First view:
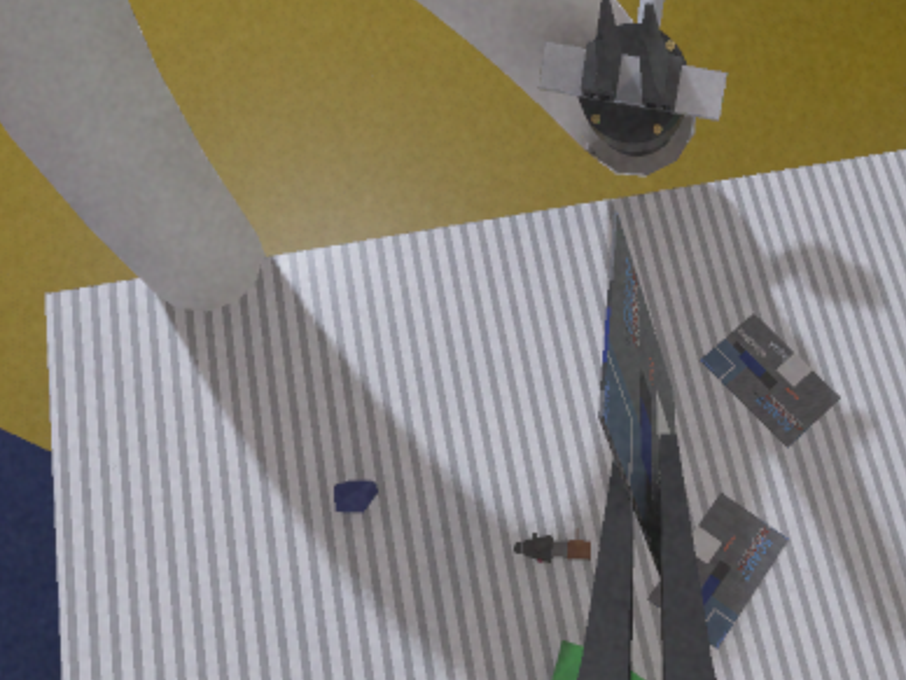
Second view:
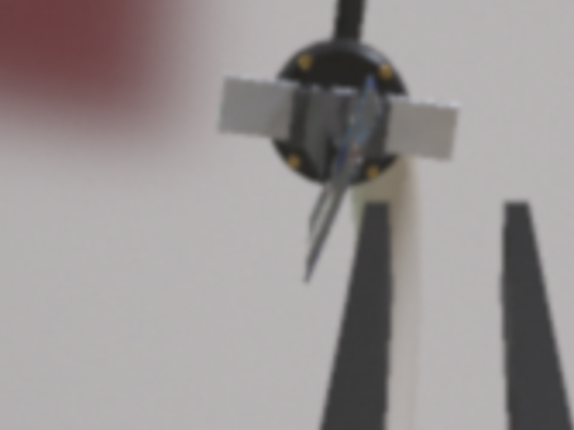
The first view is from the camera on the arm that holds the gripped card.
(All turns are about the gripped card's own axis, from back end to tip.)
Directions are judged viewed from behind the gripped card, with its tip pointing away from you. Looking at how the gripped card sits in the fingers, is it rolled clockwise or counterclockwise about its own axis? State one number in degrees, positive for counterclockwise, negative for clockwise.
16

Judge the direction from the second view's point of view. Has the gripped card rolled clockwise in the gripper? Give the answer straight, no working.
Yes

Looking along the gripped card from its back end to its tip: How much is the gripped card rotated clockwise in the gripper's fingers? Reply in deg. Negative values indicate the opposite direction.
-16
